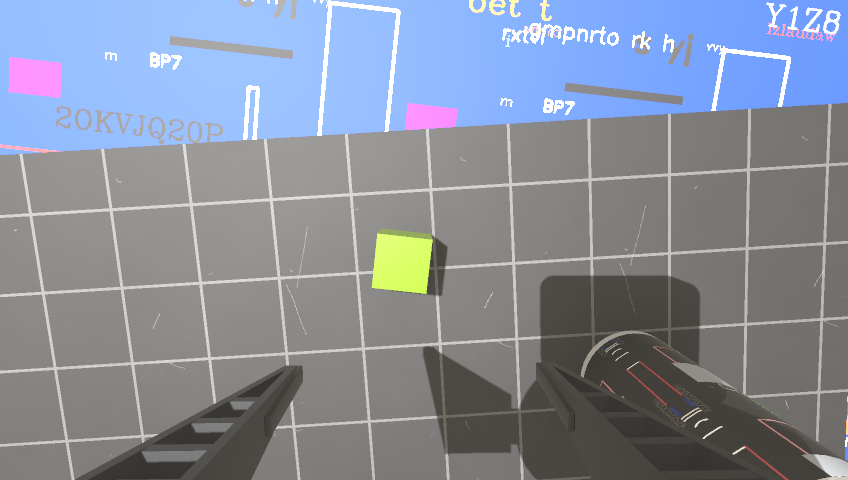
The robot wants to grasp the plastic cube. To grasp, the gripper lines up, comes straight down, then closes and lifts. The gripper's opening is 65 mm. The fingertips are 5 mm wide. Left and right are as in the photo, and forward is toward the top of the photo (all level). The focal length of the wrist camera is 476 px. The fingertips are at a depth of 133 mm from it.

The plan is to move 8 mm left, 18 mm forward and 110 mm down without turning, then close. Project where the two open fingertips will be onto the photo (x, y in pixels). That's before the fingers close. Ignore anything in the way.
(338, 252) and (467, 251)

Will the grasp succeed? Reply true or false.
true
